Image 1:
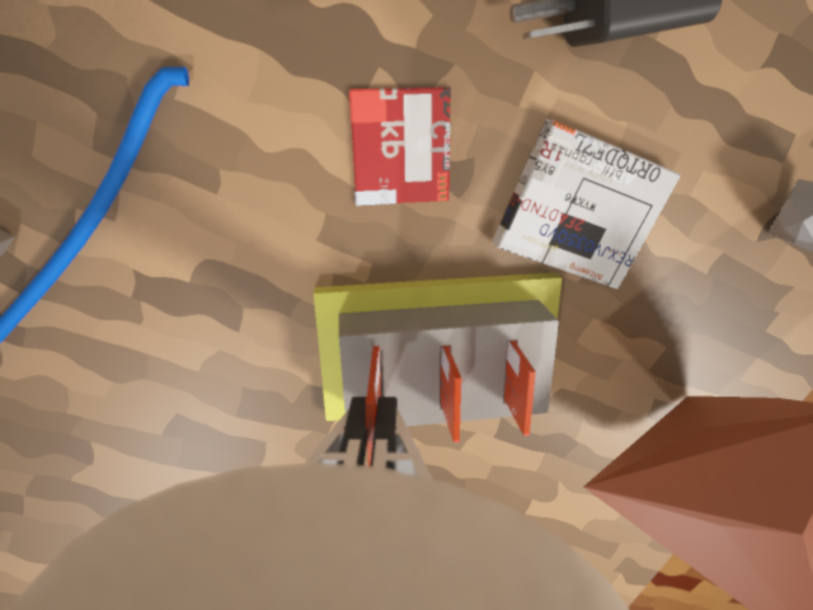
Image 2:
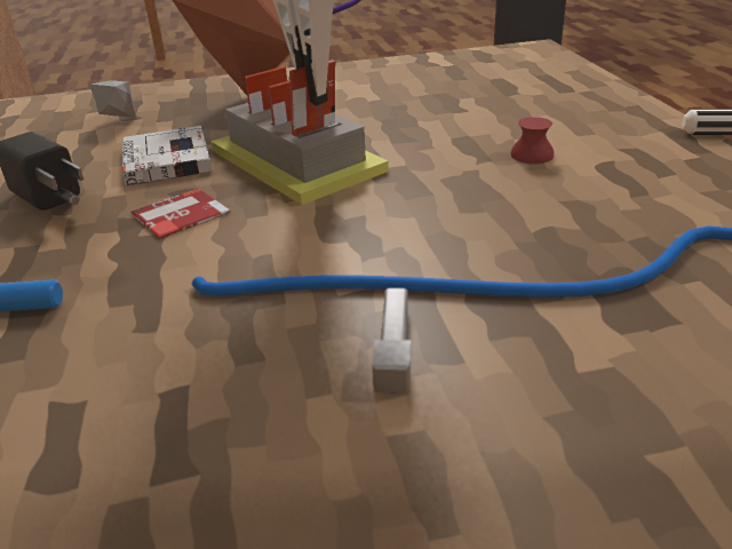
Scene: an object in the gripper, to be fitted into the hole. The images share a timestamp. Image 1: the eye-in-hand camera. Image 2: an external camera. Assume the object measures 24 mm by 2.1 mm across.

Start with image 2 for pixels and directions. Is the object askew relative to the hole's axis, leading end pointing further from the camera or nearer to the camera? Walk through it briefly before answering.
If it were straight, the object would be seen about 69° from end-on
It's seen about 63° from end-on
Its back end leans 69 - 63 = 6° nearer to the camera, so its leading end points further from the camera
Final answer: Further
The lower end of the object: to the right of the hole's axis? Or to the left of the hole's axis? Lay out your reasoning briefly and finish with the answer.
Leading end at [313, 129], hole at [319, 130]
Gap along the axis ≈ 1.4 mm
Pushed straight in, it lands at [313, 132]
Its miss has a component of 5.8 px to the left
Scale that way ≈ 2.04 px/mm
Offset = 5.8 / 2.04 = 2.8 mm
Final answer: Left
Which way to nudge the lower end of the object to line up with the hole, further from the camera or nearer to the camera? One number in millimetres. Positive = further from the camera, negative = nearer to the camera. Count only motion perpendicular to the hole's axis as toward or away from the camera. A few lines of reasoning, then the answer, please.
Image 2: leading end at [313, 129], hole at [319, 130]
Image 1: leading end at [377, 376], hole at [378, 383]
Let g be the gap along the axis, d the offset away from image 2's camera, and s the offset to the right in image 2
s ≈ -2.8 mm
In image 2 it looks 0.5 mm out along the axis: 0.93 g + 0.36 d = 0.5
In image 1 it looks -0.1 mm across the axis (right is positive): 0.79 d - 0.61 s = -0.1
Solving: g = 1.4 mm, d = -2.3 mm
Final answer: 2.3
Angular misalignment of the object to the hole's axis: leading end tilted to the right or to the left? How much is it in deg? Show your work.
Leading end at [313, 129]
10 mm back along its center line: [313, 110]
If it were straight, that would be at [311, 109]
The difference has a component of 1.5 px to the right
At about 2.09 px/mm, that's 1.5 / 2.09 = 0.7 mm
Its back end leans asin(0.7 / 10) = 4° that way, so its leading end points to the left
Final answer: Left, 4 degrees
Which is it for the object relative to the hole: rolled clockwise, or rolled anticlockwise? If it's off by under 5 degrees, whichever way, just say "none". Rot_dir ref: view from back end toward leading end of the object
none
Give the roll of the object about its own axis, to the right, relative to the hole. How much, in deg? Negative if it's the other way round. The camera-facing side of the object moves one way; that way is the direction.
-1
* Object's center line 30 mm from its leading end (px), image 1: [371, 435]
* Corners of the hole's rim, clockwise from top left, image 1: [372, 352], [380, 351], [383, 413], [375, 414]
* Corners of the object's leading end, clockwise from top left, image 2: [291, 134], [332, 122], [334, 124], [294, 136]
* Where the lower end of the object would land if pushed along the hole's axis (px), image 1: [376, 374]
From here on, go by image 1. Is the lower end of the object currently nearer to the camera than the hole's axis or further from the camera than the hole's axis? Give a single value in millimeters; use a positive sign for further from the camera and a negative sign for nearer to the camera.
-3.6
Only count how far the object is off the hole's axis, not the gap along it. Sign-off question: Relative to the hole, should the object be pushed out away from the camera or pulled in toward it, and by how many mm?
Out away from the camera, 3.6 mm
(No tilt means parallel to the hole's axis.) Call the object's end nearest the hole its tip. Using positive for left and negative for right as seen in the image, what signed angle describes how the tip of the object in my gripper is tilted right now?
-7°
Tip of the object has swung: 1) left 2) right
2
